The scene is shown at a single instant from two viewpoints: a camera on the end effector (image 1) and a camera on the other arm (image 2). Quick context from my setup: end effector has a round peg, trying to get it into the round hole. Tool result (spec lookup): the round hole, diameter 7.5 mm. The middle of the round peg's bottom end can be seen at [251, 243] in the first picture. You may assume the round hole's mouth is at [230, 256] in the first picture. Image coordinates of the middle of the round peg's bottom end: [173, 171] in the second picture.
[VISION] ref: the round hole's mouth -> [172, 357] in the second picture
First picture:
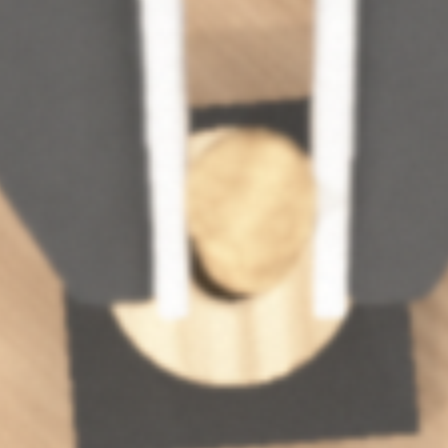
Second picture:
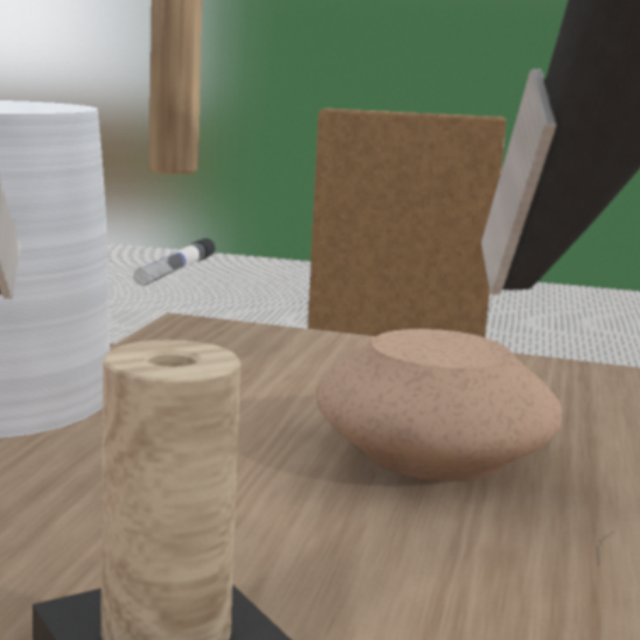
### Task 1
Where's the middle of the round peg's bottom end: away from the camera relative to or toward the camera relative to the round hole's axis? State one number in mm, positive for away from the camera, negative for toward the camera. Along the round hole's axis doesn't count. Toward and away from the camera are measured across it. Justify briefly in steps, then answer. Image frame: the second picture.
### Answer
Lower end at [173, 171], round hole at [172, 357]
Gap along the axis ≈ 27.9 mm
Pushed straight in, it lands at [169, 354]
Its miss has a component of 3.2 px away from the camera
Scale that way ≈ 1.9 px/mm
Offset = 3.2 / 1.9 = 1.7 mm
=> +1.7
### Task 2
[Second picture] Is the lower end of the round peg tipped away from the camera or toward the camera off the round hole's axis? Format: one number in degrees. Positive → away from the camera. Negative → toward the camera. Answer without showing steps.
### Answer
0
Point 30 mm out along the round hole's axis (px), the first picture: [226, 239]
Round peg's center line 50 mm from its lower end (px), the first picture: [250, 200]
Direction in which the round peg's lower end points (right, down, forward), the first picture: [0.02, 0.03, 1.00]
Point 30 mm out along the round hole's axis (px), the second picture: [176, 158]
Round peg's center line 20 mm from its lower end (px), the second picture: [175, 30]
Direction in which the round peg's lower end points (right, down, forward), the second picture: [-0.03, 0.97, 0.23]
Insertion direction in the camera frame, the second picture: [-0.04, 0.97, 0.22]
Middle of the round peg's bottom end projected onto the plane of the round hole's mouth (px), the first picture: [251, 258]
